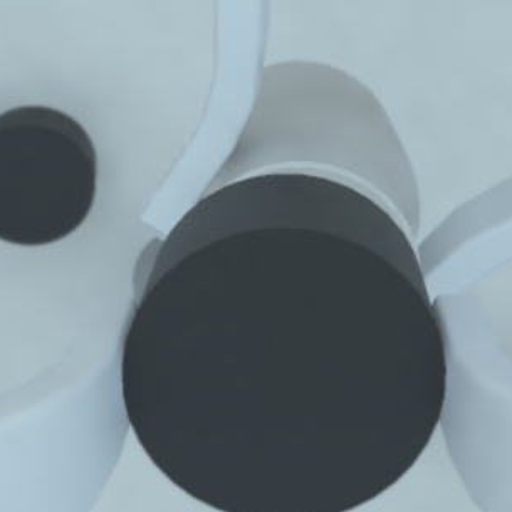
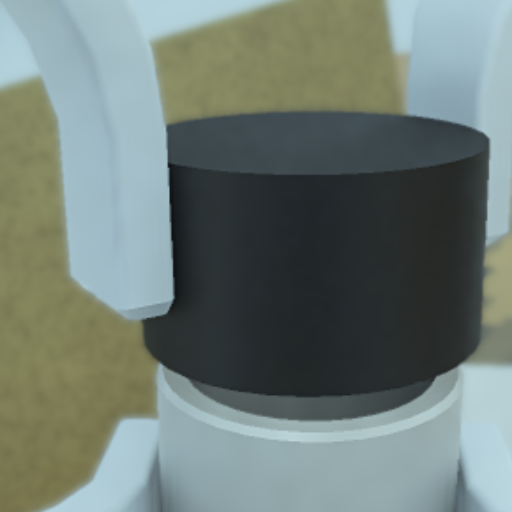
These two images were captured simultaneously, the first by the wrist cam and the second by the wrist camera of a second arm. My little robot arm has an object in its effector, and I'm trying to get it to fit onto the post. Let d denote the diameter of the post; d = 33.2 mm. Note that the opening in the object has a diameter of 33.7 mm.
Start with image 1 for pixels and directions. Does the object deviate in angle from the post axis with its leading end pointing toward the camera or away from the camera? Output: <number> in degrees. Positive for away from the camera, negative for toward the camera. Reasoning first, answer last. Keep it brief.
If it were straight, the object would be seen about 20° from end-on
It's seen about 23° from end-on
Its rear end leans 23 - 20 = 3° away from the camera, so its leading end points toward the camera
Answer: -3
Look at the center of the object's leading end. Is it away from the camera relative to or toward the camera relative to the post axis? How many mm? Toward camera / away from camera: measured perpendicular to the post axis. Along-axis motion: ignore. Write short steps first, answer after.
Image 1: leading end at [286, 305], post at [299, 281]
Image 2: leading end at [312, 330], post at [310, 362]
Let g be the gap along the axis, d the offset away from image 1's camera, and s the offset to the right in image 1
s ≈ -1.7 mm
In image 1 it looks 3.1 mm out along the axis: 0.33 g + 0.94 d + 0.02 s = 3.1
In image 2 it looks 3.5 mm out along the axis: 0.91 g + 0.35 d - 0.22 s = 3.5
Solving: g = 2.5 mm, d = 2.5 mm
Answer: away, 2.5 mm
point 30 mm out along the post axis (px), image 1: [300, 374]
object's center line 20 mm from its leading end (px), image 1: [284, 375]
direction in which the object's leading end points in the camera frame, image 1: [-0.01, -0.26, 0.96]
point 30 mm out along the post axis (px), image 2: [316, 86]
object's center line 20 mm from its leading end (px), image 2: [311, 151]
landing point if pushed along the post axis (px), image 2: [311, 351]
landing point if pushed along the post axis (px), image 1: [287, 298]
